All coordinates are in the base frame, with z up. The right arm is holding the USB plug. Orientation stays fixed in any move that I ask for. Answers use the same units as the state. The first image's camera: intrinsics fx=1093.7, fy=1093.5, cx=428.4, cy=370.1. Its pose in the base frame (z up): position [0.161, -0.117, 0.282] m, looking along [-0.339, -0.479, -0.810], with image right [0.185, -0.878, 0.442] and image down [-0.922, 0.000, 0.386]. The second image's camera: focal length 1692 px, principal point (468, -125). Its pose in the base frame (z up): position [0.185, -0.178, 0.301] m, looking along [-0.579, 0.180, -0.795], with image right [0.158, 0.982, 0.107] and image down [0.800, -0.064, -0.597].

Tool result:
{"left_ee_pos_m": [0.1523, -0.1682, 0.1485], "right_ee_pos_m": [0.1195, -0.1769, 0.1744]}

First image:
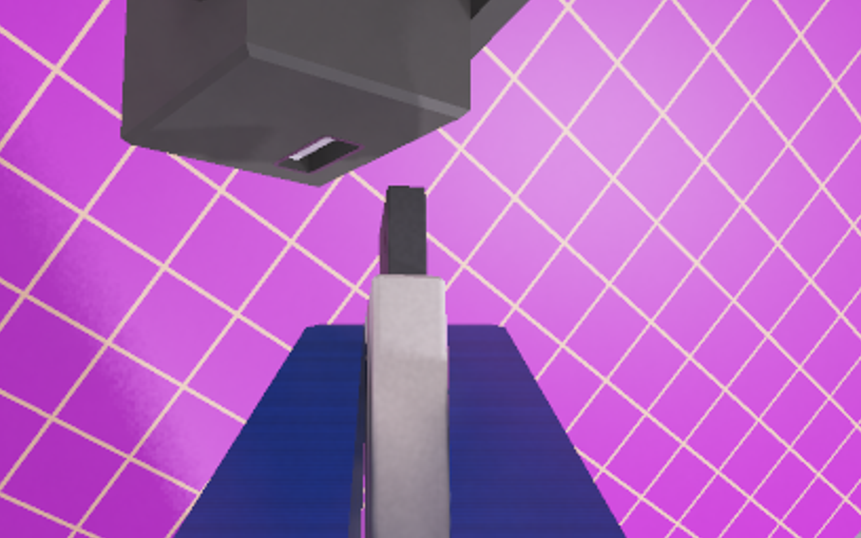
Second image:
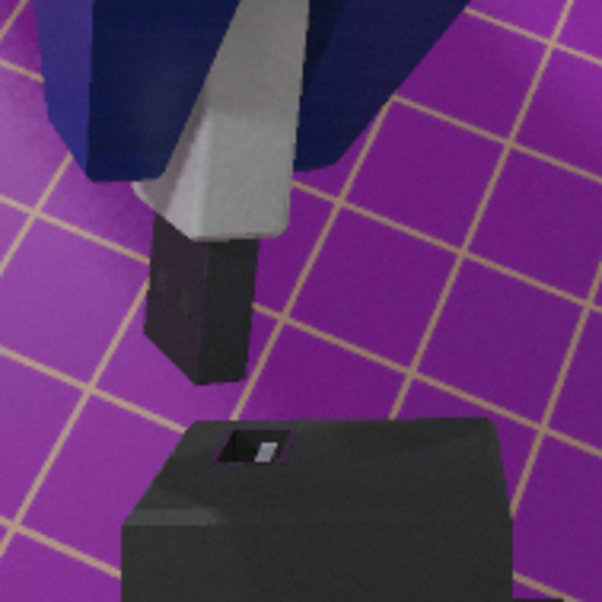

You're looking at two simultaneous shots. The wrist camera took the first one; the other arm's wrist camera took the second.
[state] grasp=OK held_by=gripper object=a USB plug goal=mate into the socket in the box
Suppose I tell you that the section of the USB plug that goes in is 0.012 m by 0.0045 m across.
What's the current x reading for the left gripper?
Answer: 0.1523
